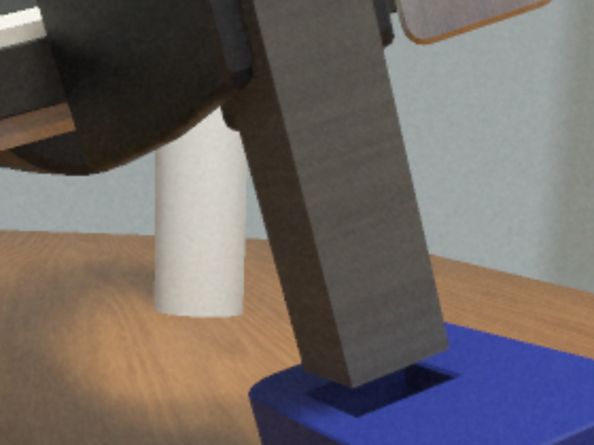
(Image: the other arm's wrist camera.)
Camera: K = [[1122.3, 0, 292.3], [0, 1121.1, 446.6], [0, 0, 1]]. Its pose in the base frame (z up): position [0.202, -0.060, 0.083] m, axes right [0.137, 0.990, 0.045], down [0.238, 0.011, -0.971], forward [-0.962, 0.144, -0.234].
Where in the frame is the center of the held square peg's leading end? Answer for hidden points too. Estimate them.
[374, 359]
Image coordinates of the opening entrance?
[380, 384]
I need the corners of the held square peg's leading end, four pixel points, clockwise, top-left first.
[303, 370], [394, 334], [450, 348], [352, 388]
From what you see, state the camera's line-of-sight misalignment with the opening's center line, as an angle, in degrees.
71°
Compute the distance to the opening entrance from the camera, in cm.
19.0 cm
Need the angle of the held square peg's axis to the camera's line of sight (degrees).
74°
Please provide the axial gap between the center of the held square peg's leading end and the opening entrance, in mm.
4 mm
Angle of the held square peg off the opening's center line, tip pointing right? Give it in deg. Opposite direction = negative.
+1
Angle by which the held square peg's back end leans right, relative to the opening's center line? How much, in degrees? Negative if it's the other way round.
-1
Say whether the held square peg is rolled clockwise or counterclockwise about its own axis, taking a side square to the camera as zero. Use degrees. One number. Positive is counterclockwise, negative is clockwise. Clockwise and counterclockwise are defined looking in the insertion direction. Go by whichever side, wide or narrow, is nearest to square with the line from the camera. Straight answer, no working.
+25
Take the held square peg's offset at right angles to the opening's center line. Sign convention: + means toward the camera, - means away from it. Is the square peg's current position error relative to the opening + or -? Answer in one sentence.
The error is -.
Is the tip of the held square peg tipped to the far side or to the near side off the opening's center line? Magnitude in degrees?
near side, 1°
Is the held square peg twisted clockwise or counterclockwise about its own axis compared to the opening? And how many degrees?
0°
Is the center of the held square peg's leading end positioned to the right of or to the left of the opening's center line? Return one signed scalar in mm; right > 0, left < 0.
0
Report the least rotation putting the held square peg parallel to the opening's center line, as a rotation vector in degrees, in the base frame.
[-1, 1, 0]
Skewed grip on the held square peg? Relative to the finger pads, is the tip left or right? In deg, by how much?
right, 1°
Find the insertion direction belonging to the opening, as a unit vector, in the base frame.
[-0.09, 0.30, -0.95]
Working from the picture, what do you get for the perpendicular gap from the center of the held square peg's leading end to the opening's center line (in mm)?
2 mm
